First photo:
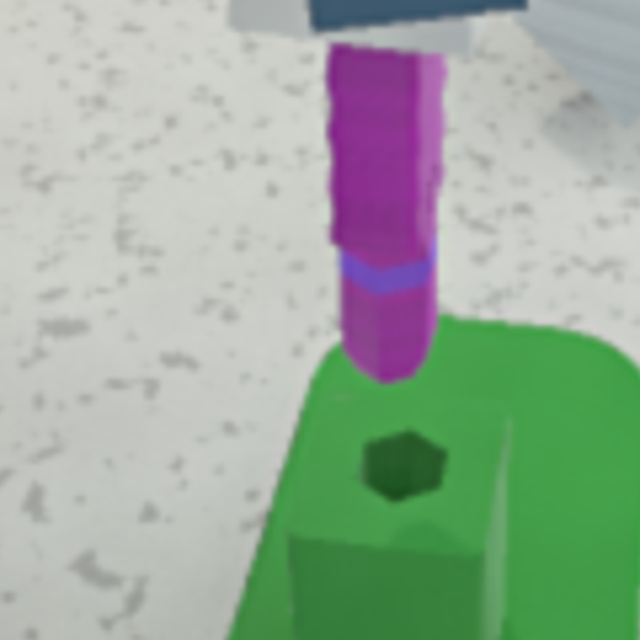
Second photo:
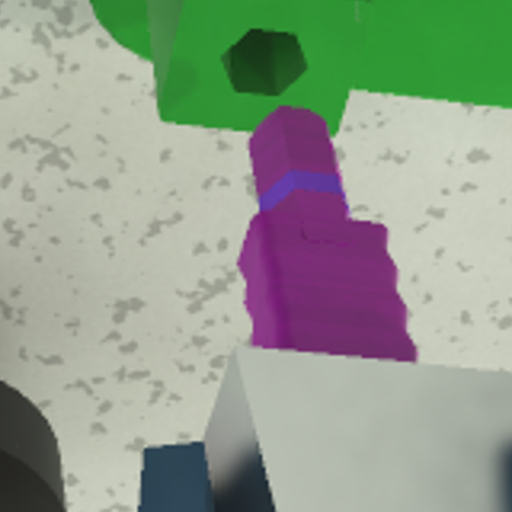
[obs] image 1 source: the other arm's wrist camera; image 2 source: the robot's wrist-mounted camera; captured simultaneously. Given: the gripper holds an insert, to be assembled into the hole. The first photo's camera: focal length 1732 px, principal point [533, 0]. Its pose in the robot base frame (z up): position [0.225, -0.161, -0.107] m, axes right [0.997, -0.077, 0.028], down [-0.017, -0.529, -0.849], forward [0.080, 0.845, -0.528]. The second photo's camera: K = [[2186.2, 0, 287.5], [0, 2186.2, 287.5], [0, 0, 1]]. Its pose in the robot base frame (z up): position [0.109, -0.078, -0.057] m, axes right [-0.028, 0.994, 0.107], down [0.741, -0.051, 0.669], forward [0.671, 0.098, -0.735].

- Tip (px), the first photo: [389, 363]
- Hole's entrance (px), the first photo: [402, 465]
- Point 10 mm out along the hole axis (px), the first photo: [400, 375]
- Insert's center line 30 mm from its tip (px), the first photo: [387, 40]
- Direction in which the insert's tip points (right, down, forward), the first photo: [-0.04, 0.86, 0.51]
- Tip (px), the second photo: [287, 126]
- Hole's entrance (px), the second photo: [264, 62]
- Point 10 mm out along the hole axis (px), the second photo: [276, 132]
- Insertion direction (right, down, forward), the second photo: [-0.11, -0.67, 0.74]
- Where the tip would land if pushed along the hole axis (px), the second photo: [275, 54]
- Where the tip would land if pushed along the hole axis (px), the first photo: [391, 457]
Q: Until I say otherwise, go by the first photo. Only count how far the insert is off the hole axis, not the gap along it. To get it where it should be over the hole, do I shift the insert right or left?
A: right
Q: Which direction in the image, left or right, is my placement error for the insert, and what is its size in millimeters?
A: Left, 1 mm
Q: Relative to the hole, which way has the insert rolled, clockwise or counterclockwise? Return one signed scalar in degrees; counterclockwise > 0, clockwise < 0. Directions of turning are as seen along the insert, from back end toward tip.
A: -2
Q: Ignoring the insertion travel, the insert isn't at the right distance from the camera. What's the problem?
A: It's too far from the camera.
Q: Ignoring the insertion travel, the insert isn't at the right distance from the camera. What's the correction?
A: Bring it closer to the camera.
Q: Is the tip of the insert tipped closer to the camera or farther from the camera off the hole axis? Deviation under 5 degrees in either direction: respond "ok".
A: ok
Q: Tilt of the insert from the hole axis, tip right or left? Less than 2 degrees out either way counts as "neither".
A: neither
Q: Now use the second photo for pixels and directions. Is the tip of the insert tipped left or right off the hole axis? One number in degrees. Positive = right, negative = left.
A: -1
